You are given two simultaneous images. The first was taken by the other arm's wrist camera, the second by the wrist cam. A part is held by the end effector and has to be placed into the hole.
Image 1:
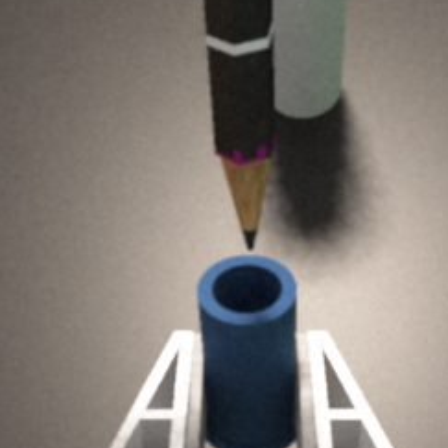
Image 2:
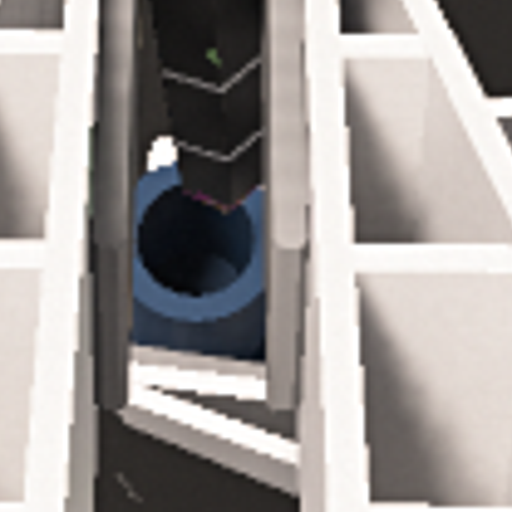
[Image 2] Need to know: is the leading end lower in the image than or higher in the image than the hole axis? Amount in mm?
0 mm
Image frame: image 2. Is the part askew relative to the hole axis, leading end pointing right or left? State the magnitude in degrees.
right, 2°
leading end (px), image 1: (250, 249)
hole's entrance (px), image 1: (247, 288)
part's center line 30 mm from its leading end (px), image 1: (239, 23)
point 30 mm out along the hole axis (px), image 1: (240, 92)
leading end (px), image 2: (227, 208)
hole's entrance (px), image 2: (195, 238)
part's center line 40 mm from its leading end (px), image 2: (212, 60)
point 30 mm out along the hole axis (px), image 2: (196, 138)
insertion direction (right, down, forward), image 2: [-0.02, 0.31, 0.95]
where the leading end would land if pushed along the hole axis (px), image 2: (225, 236)
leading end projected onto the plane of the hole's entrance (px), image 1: (252, 300)
